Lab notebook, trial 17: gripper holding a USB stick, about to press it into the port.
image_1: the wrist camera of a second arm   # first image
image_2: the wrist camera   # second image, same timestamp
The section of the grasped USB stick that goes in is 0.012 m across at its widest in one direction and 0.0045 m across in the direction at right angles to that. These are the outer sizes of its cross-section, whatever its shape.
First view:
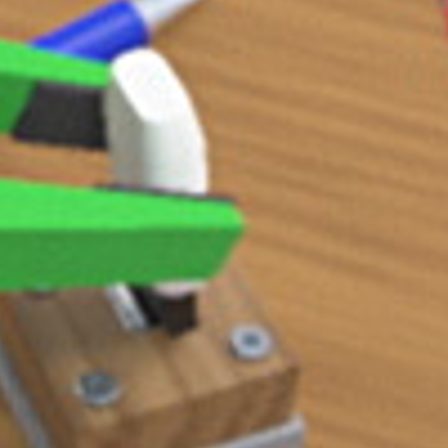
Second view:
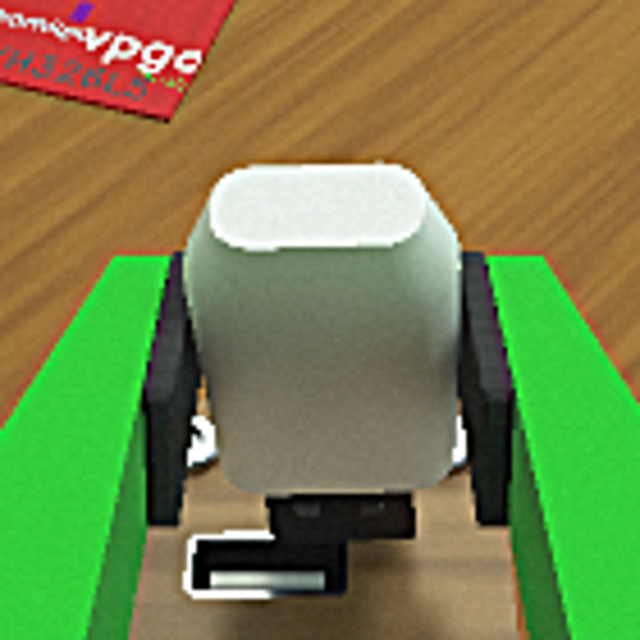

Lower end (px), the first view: [168, 307]
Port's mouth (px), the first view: [134, 296]
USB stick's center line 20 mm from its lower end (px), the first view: [160, 209]
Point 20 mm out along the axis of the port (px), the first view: [138, 200]
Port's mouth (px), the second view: [267, 565]
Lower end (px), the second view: [343, 518]
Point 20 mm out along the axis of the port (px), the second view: [260, 426]
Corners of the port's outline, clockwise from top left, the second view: [194, 538], [342, 538], [342, 592], [190, 592]
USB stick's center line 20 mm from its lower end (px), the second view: [332, 392]
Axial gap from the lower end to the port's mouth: 3.1 mm
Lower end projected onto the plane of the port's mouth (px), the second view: [342, 538]
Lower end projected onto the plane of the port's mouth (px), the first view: [167, 322]
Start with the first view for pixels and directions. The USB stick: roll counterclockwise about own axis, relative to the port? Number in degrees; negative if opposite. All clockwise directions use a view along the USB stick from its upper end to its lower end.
0
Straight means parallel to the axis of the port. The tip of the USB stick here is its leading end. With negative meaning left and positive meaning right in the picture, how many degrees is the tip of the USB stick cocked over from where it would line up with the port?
6°
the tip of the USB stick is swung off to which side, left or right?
right
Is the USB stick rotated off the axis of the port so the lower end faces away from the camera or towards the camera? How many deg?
0°
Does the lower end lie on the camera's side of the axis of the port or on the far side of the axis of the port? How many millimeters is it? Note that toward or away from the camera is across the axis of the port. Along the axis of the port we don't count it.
4.6 mm to the camera's side
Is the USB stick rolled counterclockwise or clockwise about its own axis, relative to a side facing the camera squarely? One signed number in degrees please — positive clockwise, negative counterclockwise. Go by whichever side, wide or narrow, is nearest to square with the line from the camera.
-20
